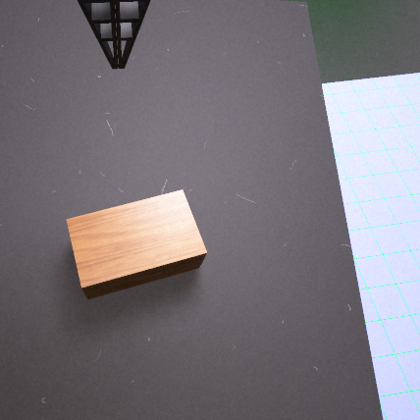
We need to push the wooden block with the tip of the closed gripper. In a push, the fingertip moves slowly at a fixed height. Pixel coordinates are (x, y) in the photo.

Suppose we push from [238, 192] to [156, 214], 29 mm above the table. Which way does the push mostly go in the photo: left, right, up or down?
left

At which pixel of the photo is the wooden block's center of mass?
[135, 244]

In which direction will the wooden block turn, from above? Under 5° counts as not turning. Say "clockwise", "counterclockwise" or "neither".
counterclockwise
